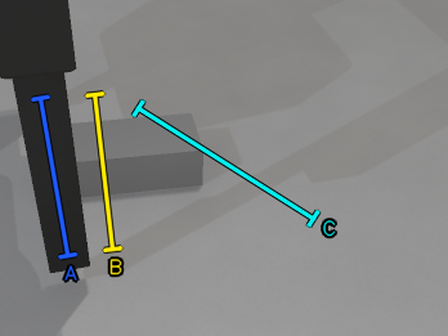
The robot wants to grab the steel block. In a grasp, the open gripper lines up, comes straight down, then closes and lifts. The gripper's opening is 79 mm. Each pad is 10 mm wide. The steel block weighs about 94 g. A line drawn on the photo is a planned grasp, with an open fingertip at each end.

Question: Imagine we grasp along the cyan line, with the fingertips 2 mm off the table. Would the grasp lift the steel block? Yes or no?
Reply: No
